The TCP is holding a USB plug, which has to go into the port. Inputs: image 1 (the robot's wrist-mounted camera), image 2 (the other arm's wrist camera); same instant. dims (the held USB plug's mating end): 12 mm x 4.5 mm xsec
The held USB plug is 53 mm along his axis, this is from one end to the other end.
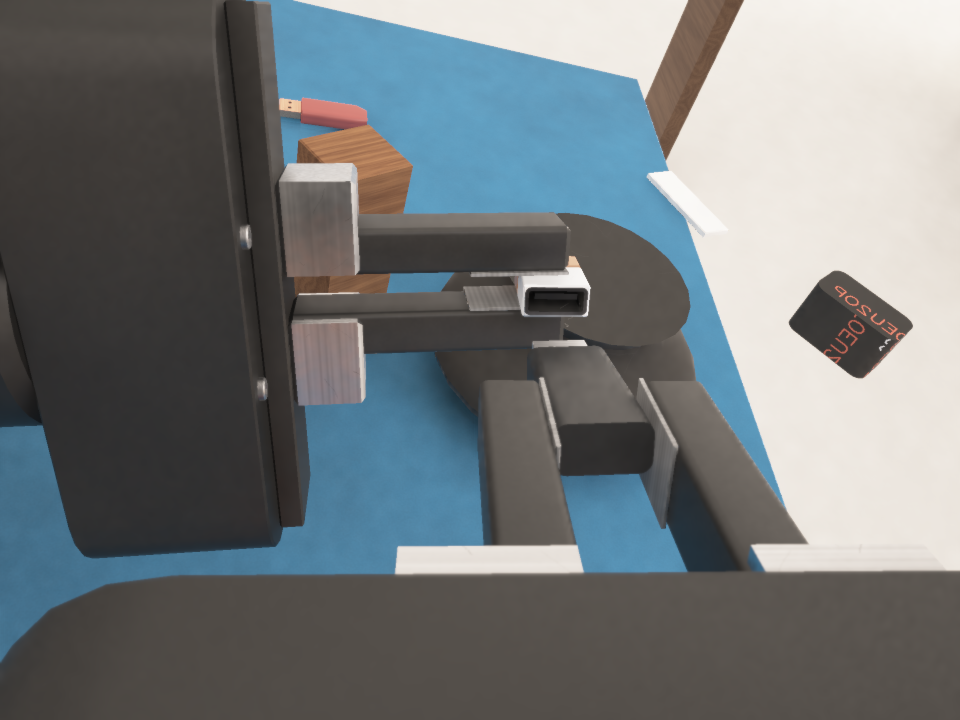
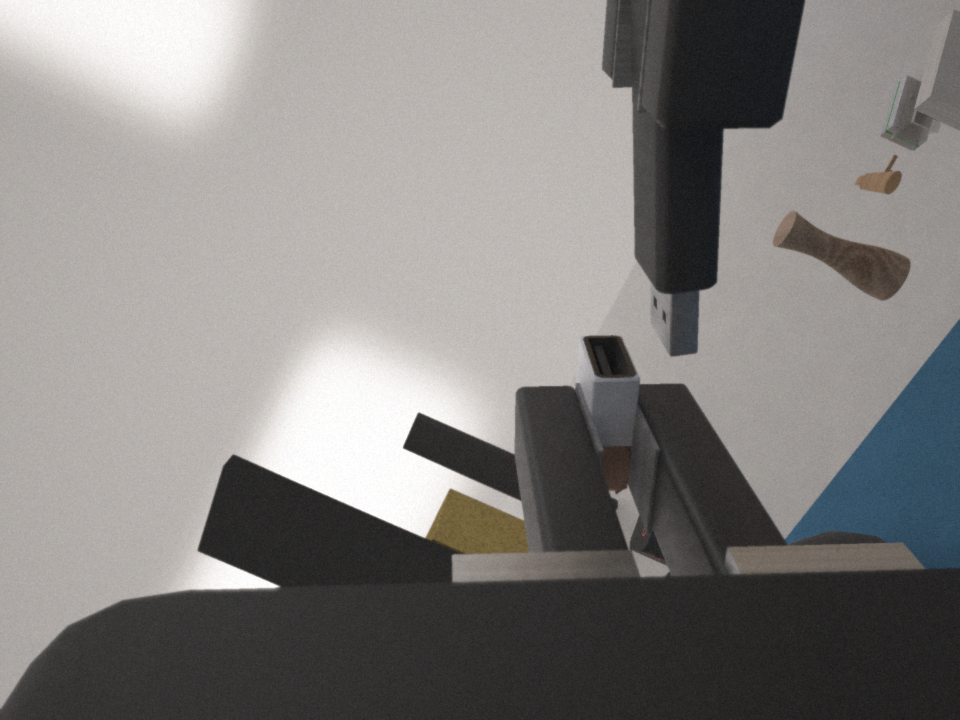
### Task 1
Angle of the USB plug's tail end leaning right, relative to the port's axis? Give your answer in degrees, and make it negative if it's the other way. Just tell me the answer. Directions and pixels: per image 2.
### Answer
-6
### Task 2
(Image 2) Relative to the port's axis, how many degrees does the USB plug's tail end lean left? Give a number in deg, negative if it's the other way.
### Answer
+6
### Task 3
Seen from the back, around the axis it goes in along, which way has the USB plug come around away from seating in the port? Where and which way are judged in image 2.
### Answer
Counterclockwise
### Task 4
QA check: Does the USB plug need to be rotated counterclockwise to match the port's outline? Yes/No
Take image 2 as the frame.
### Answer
No
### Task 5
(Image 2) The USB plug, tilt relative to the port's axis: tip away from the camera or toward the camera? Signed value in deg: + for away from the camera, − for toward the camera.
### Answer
+2
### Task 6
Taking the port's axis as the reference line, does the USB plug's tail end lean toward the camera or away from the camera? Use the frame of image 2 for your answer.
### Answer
toward
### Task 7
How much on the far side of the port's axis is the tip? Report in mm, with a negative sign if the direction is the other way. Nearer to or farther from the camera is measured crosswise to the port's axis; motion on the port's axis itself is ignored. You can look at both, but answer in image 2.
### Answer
+3.6
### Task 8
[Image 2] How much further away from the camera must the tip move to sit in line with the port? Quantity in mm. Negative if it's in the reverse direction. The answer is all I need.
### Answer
-3.6
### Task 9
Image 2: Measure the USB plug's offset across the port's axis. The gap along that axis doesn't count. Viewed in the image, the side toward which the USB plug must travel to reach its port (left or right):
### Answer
Left
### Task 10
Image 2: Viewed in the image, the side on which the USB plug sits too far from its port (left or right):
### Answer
Right
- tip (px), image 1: [557, 349]
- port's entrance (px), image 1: [556, 301]
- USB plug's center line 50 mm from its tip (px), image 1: [600, 441]
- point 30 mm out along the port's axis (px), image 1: [576, 357]
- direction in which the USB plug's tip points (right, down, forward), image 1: [-0.04, -0.32, 0.95]
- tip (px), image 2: [673, 338]
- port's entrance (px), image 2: [608, 355]
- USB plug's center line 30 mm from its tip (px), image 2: [675, 158]
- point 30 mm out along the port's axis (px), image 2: [625, 177]
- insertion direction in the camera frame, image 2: [0.00, 0.87, 0.50]
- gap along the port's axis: 2.6 mm
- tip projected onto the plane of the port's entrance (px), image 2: [671, 352]
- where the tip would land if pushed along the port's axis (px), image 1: [556, 344]
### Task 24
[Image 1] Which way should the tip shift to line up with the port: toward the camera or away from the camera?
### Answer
toward
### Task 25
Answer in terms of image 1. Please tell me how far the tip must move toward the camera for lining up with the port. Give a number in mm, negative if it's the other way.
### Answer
+10.2
